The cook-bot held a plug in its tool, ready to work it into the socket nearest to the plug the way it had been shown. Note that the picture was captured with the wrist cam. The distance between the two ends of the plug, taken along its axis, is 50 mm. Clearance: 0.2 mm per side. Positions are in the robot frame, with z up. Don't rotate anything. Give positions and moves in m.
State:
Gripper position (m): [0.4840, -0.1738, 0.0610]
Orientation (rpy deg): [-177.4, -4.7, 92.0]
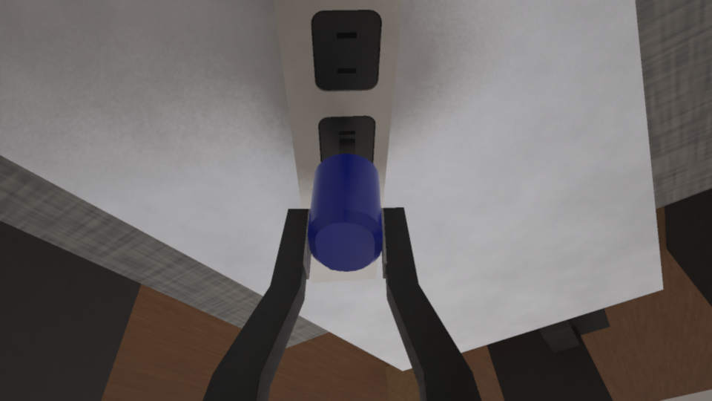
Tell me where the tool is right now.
[0.4840, -0.1738, 0.0610]
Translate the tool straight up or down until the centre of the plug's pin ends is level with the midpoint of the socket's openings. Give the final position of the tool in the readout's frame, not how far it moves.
[0.4840, -0.1738, 0.0566]
